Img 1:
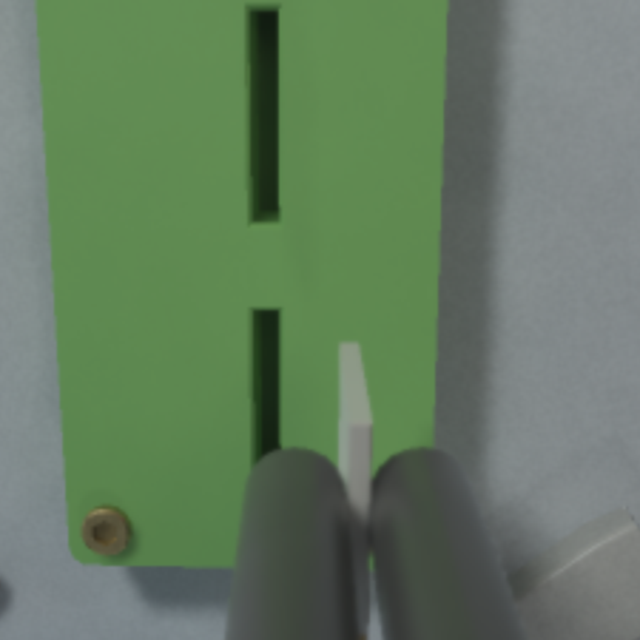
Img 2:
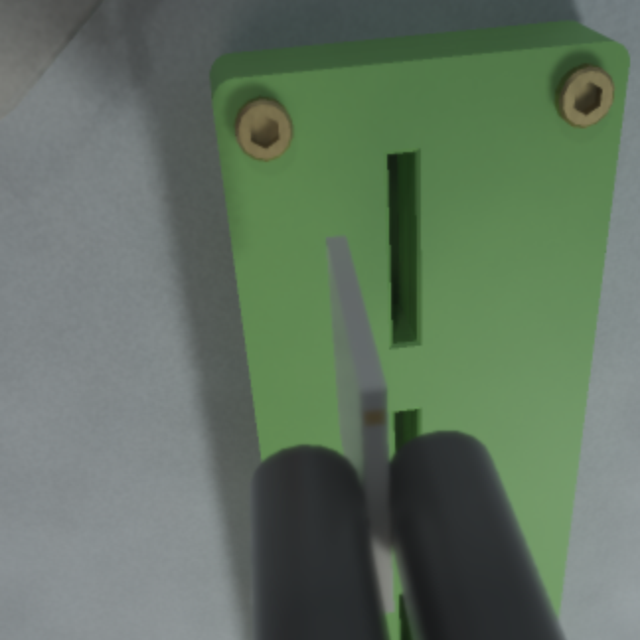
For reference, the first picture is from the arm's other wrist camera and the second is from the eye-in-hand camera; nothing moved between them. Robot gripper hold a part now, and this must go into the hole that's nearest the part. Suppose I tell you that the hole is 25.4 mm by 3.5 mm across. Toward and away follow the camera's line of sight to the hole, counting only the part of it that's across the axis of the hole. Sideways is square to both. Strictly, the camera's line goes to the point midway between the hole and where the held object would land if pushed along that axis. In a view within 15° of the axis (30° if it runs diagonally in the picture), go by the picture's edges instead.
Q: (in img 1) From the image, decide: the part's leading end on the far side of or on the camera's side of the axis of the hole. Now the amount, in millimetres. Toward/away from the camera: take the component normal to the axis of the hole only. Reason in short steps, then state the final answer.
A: Img 1: leading end at (347, 442), hole at (266, 407)
Img 2: leading end at (342, 339), hole at (404, 255)
Let g be the gap along the axis, d the offset away from img 1's camera, and s the offset to the right in img 1
s ≈ 10.5 mm
In img 1 it looks 1.7 mm out along the axis: 0.28 g + 0.95 d - 0.11 s = 1.7
In img 2 it looks 4.7 mm out along the axis: 0.42 g - 0.76 d - 0.49 s = 4.7
Solving: g = 18.8 mm, d = -2.5 mm
Answer: 2.5 mm to the camera's side
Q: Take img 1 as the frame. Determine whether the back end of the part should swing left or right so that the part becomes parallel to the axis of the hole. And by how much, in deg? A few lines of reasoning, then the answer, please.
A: Leading end at (347, 442)
30 mm back along its center line: (358, 539)
If it were straight, that would be at (344, 539)
The difference has a component of 13.9 px right
At about 10.64 px/mm, that's 13.9 / 10.64 = 1.3 mm
Its back end leans asin(1.3 / 30) = 2° that way, so its leading end points left
Answer: 2° left
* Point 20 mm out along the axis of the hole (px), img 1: (254, 454)
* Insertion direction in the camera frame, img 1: [0.04, -0.31, 0.95]
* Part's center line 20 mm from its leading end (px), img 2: (362, 435)
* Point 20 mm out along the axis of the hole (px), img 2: (438, 323)
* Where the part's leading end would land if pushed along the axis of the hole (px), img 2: (322, 273)
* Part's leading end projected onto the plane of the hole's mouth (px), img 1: (349, 399)
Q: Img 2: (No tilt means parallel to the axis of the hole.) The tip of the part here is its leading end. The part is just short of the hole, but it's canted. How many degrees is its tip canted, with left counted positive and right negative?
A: -2°
